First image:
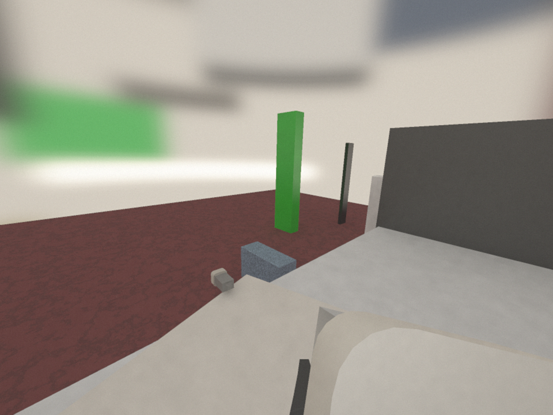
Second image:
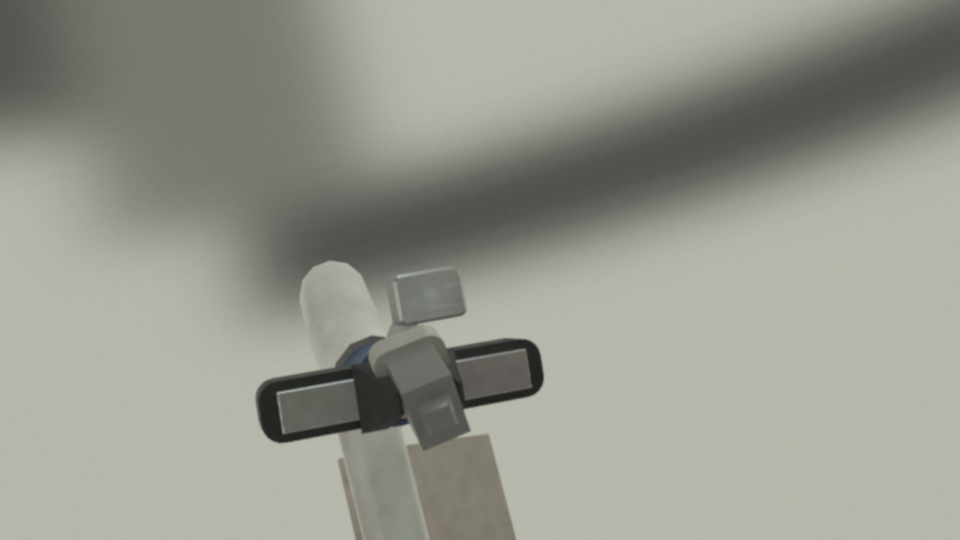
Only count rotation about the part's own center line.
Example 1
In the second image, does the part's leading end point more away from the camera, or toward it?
Toward
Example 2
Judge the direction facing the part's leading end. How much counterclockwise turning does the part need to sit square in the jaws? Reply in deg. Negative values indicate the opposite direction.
-14
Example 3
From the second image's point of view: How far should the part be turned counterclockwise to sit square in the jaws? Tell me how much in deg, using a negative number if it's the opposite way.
-14
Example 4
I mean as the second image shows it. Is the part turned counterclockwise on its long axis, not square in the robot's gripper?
Yes
